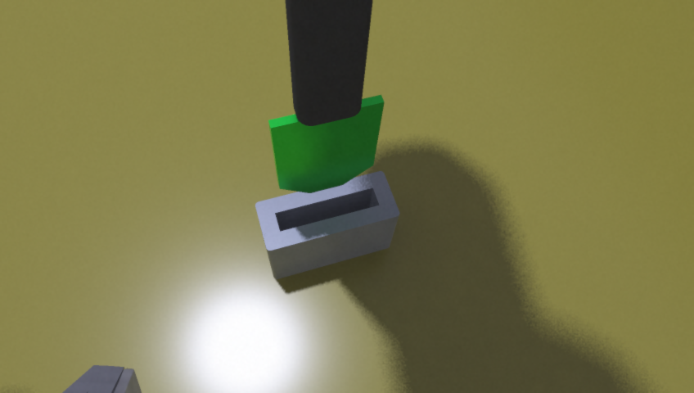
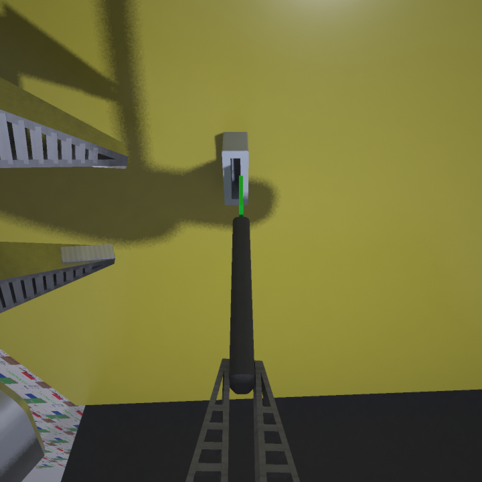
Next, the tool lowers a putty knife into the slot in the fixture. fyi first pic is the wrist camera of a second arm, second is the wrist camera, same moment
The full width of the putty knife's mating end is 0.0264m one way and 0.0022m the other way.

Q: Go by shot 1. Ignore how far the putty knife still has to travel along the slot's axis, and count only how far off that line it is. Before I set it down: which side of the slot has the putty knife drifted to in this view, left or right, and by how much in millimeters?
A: Left, 0.6 millimeters

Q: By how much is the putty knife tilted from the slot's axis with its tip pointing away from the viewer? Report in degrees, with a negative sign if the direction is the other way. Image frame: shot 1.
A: 0

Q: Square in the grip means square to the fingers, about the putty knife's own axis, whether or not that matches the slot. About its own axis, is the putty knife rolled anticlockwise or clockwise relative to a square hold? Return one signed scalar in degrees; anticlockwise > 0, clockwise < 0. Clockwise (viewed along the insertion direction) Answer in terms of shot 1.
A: 8

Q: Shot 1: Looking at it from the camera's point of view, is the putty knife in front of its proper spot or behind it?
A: behind

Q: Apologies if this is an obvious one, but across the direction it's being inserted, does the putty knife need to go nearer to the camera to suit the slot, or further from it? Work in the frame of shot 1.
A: nearer

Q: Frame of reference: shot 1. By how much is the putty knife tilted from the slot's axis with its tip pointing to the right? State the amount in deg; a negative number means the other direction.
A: 0

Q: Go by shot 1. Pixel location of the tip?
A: [325, 187]

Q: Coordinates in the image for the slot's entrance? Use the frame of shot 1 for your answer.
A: [327, 209]

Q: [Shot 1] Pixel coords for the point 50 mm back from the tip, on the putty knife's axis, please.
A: [327, 68]

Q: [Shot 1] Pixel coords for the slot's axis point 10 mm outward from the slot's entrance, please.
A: [328, 193]

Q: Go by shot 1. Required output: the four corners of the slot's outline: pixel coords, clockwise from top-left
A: [274, 213], [372, 187], [379, 205], [280, 231]

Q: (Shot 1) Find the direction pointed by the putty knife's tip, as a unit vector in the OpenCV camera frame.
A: [-0.04, 0.46, 0.89]

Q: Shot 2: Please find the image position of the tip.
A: [241, 186]

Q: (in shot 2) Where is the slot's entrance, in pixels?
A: [235, 179]

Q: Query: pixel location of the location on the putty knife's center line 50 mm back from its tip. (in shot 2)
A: [241, 242]

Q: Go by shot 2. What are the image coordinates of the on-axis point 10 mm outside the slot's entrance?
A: [235, 188]

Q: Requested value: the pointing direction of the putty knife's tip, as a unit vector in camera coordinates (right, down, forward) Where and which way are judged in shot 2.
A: [-0.01, -0.72, 0.70]

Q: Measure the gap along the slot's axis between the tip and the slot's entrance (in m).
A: 0.0073 m

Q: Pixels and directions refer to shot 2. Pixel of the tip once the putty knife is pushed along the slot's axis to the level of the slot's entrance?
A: [240, 180]

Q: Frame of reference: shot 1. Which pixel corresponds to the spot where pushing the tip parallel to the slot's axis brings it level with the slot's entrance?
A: [325, 199]
